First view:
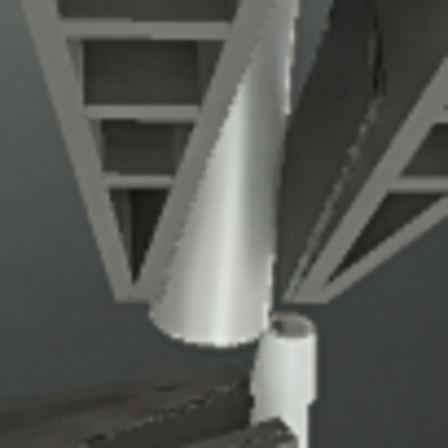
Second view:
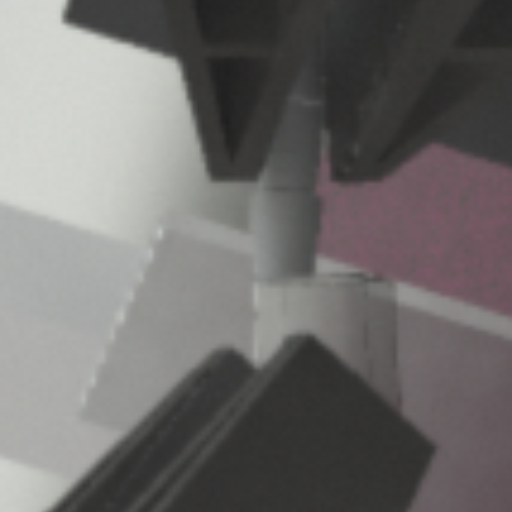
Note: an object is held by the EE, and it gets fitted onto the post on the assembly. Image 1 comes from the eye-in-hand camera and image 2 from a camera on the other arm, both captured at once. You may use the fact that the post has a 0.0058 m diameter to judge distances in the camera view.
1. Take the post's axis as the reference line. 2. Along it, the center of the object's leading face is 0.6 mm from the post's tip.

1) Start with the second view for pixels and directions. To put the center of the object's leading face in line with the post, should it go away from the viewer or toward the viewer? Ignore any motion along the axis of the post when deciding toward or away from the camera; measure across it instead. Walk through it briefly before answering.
The second view: leading end at (323, 280), post at (284, 283)
The first view: leading end at (208, 320), post at (288, 326)
Let g be the gap along the axis, d the offset away from the second view's camera, and s the offset to the right in the second view
s ≈ 3.0 mm
In the second view it looks -0.3 mm out along the axis: 0.99 g + 0.15 d = -0.3
In the first view it looks -7.1 mm across the axis (right is positive): 0.8 d - 0.6 s = -7.1
Solving: g = 0.7 mm, d = -6.6 mm
So: away
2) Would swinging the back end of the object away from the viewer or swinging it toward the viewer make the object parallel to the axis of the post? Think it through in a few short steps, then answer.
If it were straight, the object would be seen about 81° from end-on
It's seen about 85° from end-on
Its back end leans 85 - 81 = 4° away from the viewer, so its leading end points toward the viewer
So: toward
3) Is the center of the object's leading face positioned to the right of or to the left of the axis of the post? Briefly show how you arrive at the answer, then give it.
Leading end at (323, 280), post at (284, 283)
Gap along the axis ≈ 0.6 mm
Pushed straight on, it lands at (323, 271)
Its miss has a component of 39.0 px to the right
Scale that way ≈ 13.13 px/mm
Offset = 39.0 / 13.13 = 3.0 mm
So: right
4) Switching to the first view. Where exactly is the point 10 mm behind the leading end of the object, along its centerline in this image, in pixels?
(216, 217)
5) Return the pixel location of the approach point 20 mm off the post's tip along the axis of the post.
(308, 125)
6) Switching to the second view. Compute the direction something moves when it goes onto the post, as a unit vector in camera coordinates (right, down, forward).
[0.07, -0.97, 0.23]
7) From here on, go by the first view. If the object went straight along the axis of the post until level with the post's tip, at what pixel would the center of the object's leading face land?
(208, 326)
